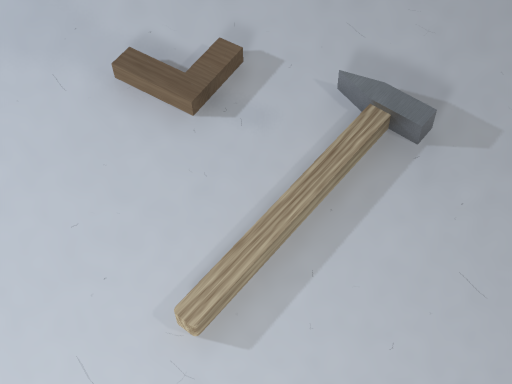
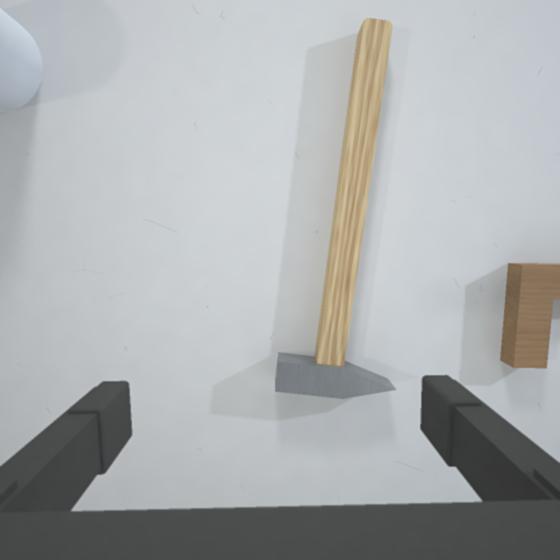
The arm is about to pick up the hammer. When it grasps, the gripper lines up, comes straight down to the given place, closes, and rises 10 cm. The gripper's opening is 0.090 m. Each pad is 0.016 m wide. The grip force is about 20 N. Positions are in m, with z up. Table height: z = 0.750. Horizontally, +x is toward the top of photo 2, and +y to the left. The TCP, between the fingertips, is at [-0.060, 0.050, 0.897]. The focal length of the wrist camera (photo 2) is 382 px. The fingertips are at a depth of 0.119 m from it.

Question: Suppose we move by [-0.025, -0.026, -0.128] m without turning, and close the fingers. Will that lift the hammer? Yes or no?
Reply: No

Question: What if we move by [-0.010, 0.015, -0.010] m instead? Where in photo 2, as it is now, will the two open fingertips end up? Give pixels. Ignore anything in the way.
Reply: [99, 424] and [365, 418]

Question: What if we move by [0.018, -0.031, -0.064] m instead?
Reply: [247, 310] and [436, 307]

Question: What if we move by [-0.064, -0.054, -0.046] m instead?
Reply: [295, 498] and [493, 493]

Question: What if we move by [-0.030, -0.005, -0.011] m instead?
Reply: [161, 478] and [419, 473]
